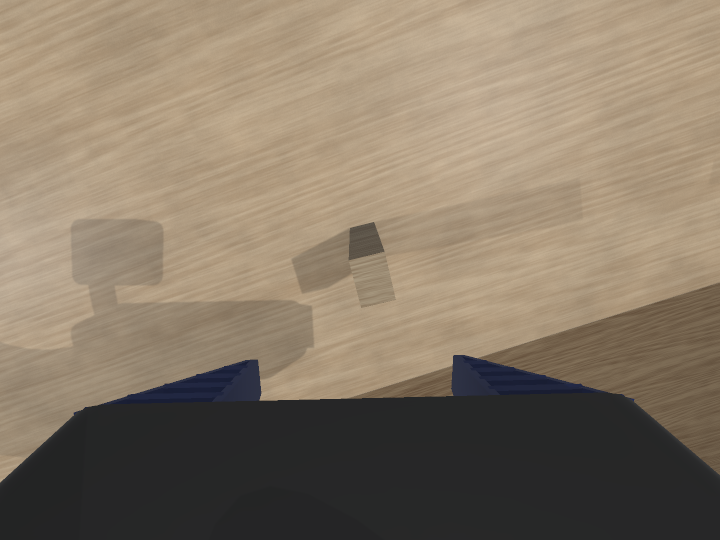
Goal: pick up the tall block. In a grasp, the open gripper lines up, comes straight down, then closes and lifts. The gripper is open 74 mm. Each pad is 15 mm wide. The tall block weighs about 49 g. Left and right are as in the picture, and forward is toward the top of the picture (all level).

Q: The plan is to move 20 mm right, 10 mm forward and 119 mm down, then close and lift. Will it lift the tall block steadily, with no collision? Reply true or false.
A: true

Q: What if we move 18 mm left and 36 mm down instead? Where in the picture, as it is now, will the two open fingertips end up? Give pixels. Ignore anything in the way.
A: (239, 334) and (394, 331)

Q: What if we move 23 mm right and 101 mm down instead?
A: (333, 289) and (447, 287)

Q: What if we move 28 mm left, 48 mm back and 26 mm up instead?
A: (172, 538) and (382, 532)

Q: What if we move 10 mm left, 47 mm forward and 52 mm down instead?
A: (256, 230) and (410, 228)

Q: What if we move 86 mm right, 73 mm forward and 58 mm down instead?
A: (457, 174) and (609, 172)

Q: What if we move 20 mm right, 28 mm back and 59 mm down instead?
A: (325, 361) and (457, 358)

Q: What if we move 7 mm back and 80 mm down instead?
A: (292, 312) and (417, 309)

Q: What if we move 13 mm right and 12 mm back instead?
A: (294, 404) and (482, 399)
